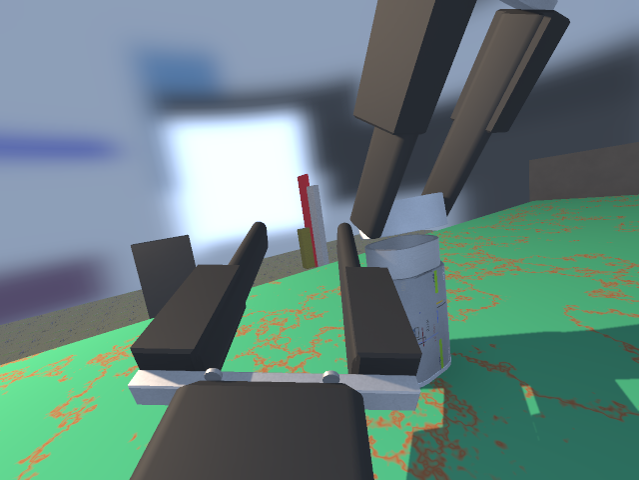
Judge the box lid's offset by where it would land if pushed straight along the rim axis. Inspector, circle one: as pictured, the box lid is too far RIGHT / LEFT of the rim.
Right

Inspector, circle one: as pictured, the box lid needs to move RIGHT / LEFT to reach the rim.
Left

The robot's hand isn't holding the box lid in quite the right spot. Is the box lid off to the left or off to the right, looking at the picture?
It's off to the right.

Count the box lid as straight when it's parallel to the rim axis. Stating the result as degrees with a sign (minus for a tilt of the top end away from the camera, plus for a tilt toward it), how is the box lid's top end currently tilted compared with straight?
-6°

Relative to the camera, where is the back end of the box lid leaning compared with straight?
Away from the camera

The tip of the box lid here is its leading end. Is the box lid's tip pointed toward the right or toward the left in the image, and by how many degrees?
Toward the right, 5°

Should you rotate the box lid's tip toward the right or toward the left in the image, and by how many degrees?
Toward the left, 5°

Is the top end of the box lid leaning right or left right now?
Left
